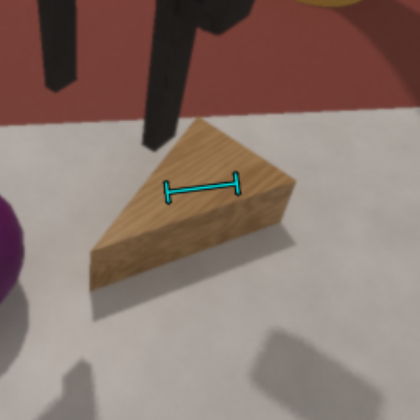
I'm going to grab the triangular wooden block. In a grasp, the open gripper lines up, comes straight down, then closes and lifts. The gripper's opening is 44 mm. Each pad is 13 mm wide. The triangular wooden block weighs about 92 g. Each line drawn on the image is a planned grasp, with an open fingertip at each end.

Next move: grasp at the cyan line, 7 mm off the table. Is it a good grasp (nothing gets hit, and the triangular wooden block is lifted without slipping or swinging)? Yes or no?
No
